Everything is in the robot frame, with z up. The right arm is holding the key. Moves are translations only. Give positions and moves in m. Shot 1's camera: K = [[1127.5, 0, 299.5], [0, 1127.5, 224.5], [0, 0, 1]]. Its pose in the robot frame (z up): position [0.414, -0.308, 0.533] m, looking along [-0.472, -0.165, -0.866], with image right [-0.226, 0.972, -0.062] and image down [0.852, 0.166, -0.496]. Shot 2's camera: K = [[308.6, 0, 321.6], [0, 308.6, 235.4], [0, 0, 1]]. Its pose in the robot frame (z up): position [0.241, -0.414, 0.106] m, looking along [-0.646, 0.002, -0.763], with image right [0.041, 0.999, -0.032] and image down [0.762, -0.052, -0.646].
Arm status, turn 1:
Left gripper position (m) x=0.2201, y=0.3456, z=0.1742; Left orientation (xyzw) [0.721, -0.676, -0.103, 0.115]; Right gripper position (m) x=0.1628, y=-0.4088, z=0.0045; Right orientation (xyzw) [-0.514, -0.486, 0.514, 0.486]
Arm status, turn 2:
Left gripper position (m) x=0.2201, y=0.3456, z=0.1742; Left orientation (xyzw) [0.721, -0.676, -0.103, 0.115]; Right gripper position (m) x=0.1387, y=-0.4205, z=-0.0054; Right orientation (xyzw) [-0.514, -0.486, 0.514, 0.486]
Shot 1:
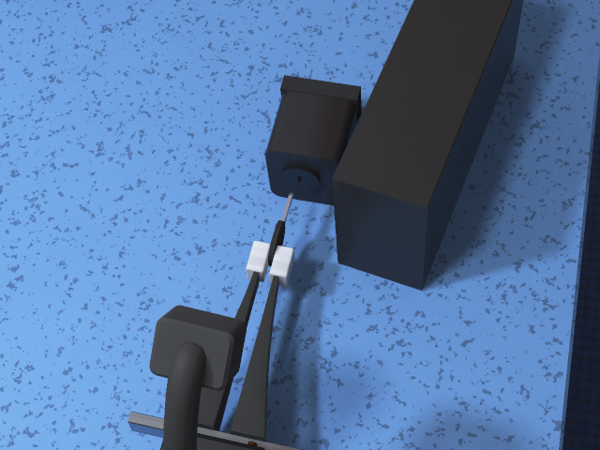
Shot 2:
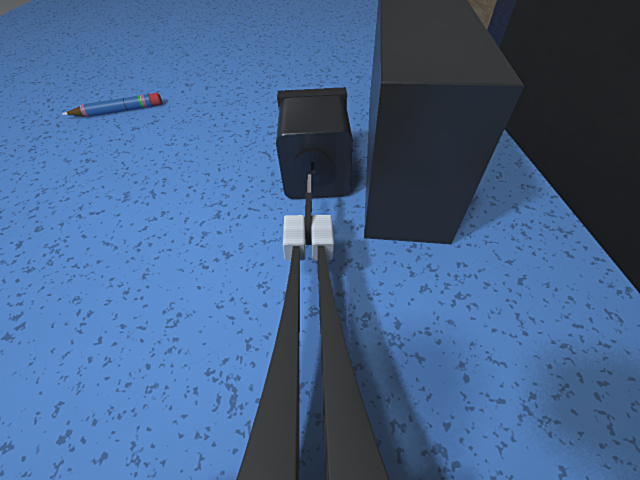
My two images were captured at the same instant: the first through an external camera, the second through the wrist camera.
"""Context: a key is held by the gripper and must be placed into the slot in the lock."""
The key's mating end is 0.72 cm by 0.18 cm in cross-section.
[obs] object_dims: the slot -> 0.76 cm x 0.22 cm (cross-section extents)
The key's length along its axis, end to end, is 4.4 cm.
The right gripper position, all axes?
x=0.1387, y=-0.4205, z=-0.0054

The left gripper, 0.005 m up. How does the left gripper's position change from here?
x=0.0000, y=0.0000, z=0.0050
